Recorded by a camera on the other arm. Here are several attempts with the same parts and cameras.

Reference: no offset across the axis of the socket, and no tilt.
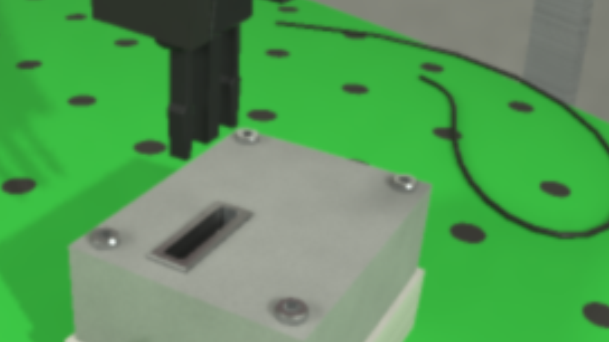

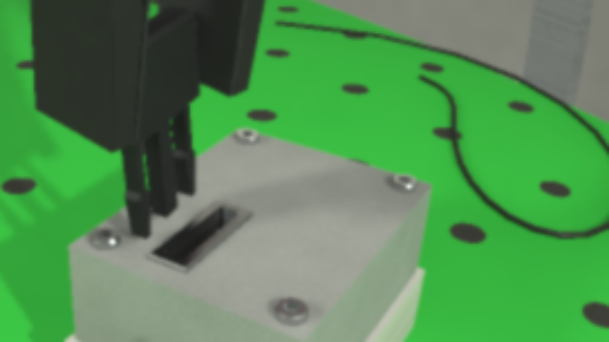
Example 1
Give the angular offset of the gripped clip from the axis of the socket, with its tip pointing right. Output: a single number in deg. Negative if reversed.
+4

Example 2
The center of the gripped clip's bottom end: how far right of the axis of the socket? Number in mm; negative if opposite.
-8

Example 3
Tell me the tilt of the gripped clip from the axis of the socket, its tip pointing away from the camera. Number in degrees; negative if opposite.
+5

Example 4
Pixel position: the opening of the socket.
(202, 231)

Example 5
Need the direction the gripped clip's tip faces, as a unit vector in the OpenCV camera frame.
[0.12, 0.82, 0.56]

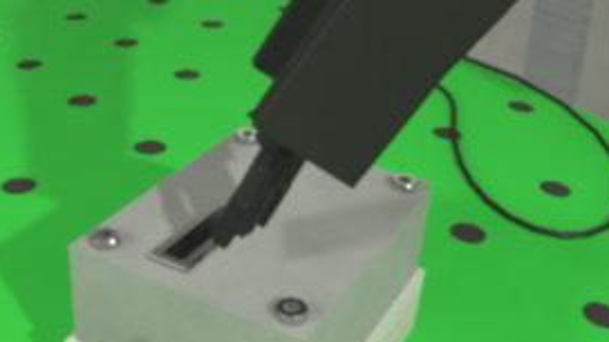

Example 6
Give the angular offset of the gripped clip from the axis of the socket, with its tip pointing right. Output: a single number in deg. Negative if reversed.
-25

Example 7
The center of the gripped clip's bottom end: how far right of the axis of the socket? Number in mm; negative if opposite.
+7

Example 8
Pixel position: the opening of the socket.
(202, 231)

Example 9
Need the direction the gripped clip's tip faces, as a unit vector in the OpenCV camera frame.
[-0.39, 0.78, 0.50]

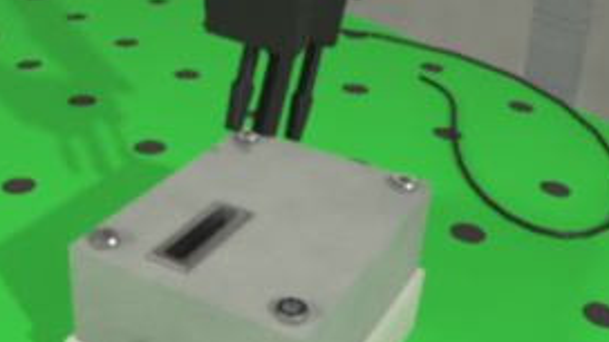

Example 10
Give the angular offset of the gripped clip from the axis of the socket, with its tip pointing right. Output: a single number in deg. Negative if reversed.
-12

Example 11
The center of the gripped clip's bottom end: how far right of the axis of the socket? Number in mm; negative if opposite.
+12

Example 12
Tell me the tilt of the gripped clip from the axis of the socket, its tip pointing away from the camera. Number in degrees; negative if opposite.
-18

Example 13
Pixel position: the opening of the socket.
(202, 231)

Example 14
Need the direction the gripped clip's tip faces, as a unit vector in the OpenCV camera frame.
[-0.21, 0.95, 0.24]

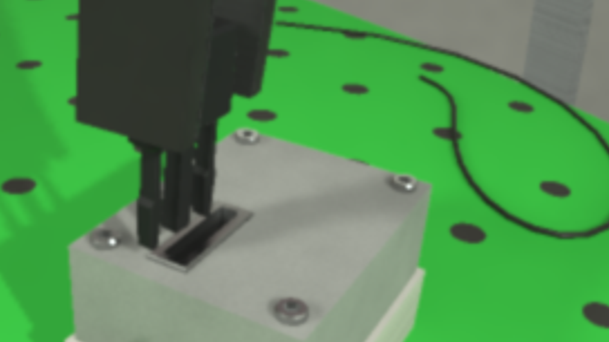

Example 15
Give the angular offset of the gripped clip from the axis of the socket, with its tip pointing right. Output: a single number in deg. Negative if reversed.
-3

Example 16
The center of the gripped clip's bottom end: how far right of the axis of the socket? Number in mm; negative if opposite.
-6

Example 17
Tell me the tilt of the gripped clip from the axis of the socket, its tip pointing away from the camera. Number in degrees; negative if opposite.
0

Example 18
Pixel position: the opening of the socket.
(202, 231)

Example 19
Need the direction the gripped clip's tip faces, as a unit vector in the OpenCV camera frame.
[-0.01, 0.86, 0.51]

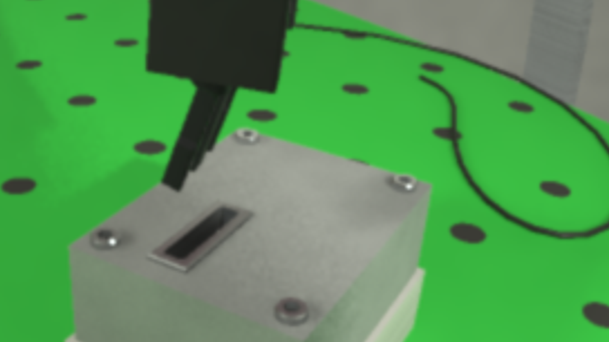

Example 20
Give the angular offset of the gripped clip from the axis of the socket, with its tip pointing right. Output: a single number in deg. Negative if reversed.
-18

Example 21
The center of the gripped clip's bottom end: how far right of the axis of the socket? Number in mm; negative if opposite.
-3

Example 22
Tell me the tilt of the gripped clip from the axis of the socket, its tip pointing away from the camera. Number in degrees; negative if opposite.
+7

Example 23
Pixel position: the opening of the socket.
(202, 231)

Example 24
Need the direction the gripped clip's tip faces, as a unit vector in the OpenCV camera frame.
[-0.25, 0.75, 0.61]

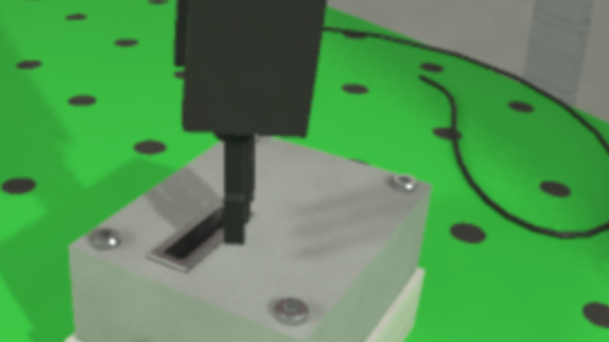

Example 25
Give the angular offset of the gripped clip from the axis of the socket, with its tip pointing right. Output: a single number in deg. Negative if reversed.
+2

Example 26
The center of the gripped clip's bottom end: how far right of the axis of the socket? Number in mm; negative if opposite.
+8

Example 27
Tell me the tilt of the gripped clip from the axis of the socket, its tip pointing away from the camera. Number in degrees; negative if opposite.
-1

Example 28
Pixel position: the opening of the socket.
(202, 231)

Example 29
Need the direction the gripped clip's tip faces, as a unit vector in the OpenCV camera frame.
[0.07, 0.87, 0.48]

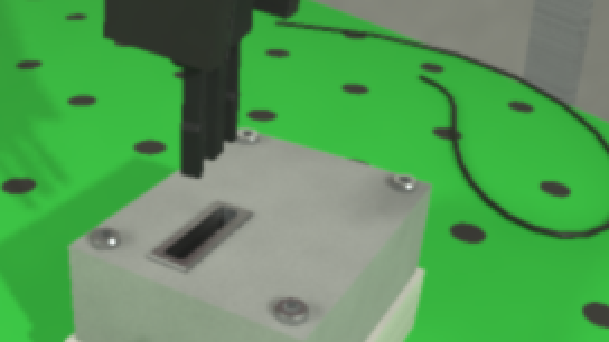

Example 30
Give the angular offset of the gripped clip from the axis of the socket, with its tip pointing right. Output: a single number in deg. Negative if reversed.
-1

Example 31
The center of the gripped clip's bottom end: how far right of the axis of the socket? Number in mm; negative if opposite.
+1

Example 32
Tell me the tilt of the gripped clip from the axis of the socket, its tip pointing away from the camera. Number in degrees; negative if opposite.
0

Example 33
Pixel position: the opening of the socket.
(202, 231)

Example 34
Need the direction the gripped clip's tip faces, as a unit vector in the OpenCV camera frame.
[0.02, 0.87, 0.50]
